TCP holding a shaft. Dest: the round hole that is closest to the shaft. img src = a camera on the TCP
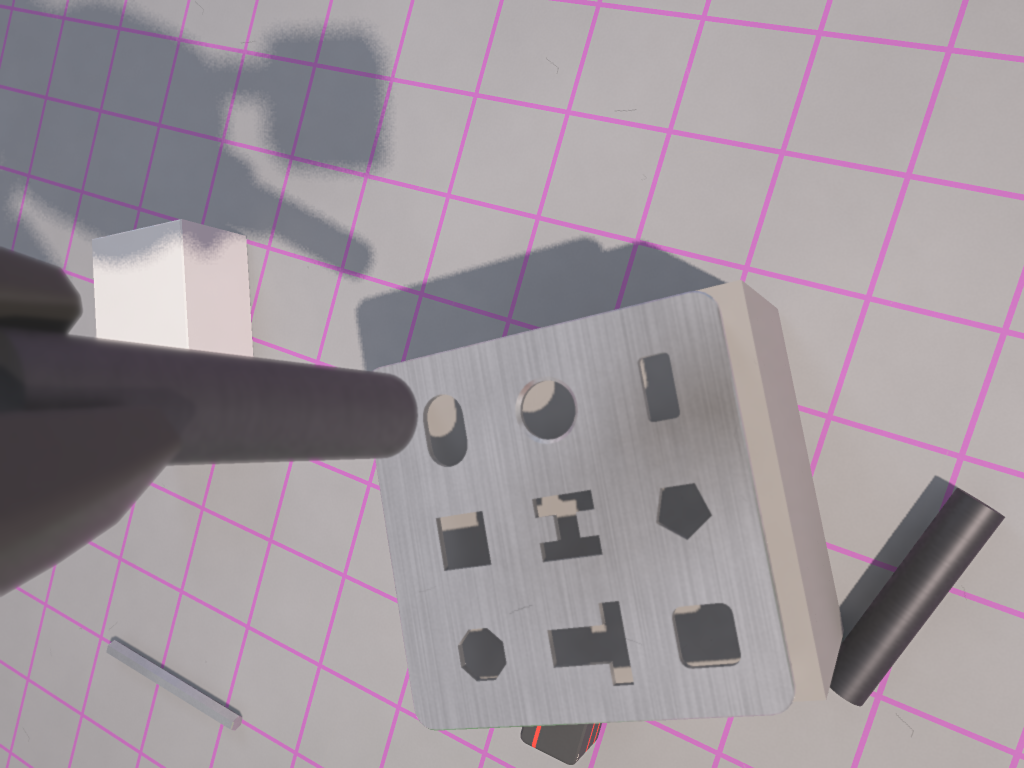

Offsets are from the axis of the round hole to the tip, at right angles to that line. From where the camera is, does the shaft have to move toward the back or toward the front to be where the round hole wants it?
front
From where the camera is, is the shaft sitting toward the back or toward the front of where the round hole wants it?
back
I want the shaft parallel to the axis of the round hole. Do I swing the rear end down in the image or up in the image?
Down
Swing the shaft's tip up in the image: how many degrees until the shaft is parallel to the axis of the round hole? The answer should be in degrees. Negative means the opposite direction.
+2
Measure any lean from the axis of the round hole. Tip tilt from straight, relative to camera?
2° toward the camera.
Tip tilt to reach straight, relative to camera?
2° away from the camera.
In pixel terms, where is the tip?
(381, 415)
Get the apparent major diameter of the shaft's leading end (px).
85
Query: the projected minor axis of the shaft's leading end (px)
70
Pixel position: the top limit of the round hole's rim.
(545, 380)
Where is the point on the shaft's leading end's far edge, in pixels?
(346, 416)
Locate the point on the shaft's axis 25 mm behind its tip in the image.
(286, 411)
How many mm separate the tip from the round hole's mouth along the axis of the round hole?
76.4 mm
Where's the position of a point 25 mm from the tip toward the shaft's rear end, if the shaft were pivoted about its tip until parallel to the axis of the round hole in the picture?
(291, 417)
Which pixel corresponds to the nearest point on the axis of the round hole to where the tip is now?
(385, 411)
